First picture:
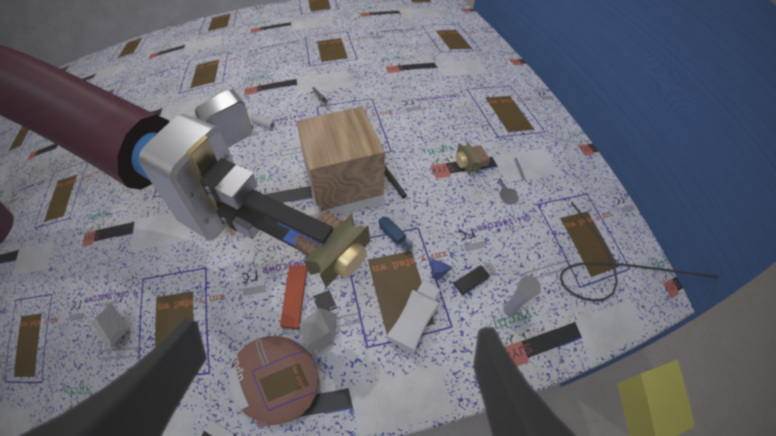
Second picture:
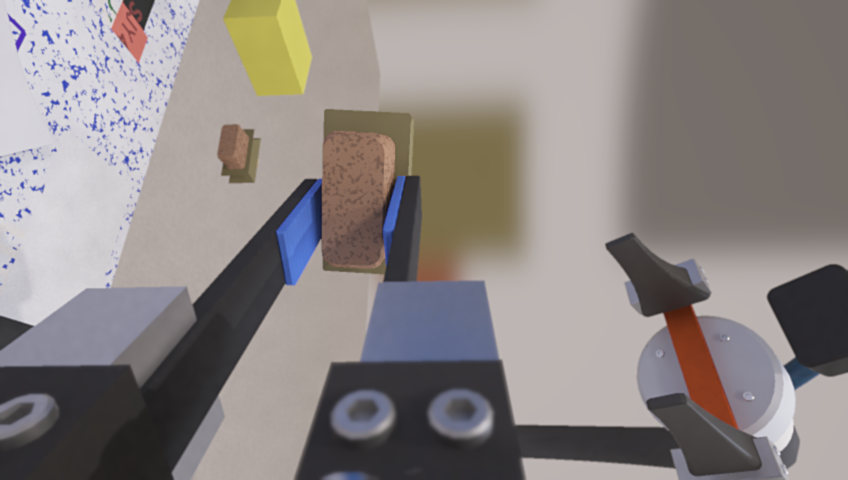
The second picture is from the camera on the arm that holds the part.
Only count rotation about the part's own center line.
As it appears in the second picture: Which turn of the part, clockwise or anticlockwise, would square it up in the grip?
anticlockwise
